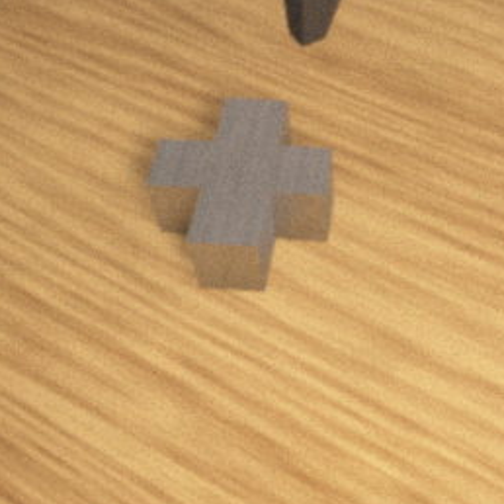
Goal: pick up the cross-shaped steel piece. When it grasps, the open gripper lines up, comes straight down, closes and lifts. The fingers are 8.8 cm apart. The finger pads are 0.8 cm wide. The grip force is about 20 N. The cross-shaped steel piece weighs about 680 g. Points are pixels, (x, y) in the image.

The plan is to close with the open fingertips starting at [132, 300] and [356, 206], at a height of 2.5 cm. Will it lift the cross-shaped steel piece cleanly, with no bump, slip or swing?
No
